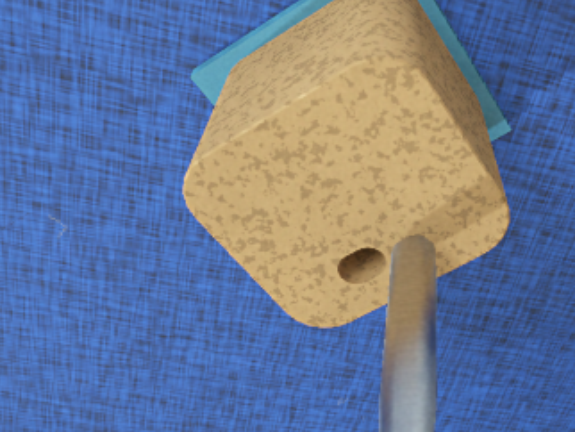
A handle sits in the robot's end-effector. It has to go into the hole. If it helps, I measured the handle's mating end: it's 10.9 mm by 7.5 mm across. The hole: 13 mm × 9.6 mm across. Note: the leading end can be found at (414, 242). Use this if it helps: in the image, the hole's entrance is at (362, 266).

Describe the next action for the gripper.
Swing the handle's tail end 4° to the right, pivoting on its leading end. Turn it 21° anticlockwise, as seen from its tail end. Move the handle 13.1 mm to the left and 7.0 mm further from the camera. Then guide it straight in.
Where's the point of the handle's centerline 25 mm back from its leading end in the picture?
(411, 305)
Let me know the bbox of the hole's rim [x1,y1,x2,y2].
[337, 247, 386, 283]
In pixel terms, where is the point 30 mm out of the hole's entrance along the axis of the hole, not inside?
(360, 348)
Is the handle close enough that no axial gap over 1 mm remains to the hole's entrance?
yes
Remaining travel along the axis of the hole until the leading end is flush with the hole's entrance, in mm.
0.4 mm
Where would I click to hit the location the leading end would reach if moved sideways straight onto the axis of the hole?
(362, 266)
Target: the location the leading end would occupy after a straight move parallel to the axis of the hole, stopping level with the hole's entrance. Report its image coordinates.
(414, 242)
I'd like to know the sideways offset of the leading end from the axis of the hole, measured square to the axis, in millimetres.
14.8
